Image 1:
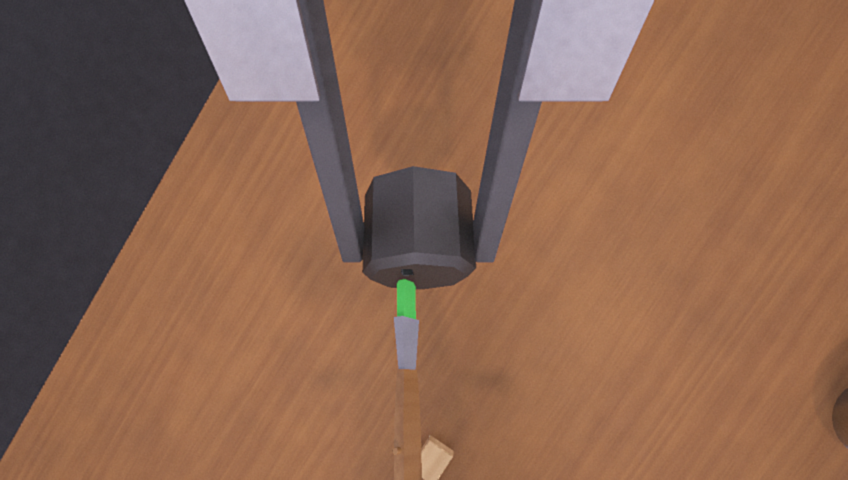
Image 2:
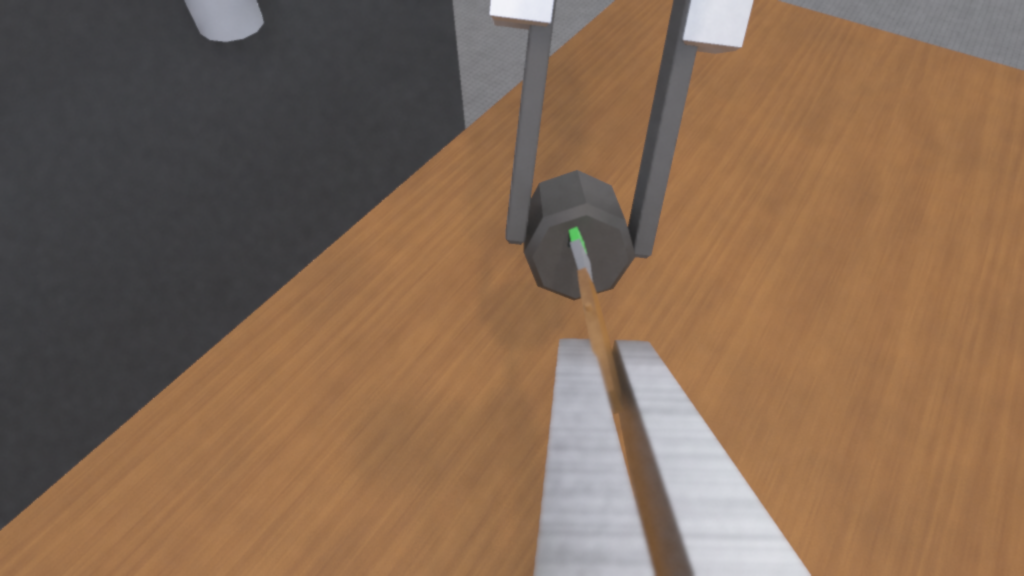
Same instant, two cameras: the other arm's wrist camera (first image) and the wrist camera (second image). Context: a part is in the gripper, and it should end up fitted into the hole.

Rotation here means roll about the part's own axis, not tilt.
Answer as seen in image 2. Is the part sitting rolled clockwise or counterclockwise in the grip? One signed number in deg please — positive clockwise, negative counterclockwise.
-28

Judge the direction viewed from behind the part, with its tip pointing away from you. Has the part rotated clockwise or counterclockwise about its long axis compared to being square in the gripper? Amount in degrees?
counterclockwise, 28°

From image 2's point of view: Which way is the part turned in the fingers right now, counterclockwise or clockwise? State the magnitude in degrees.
counterclockwise, 28°

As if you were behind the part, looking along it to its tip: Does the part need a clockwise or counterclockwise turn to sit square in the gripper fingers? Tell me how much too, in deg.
clockwise, 28°
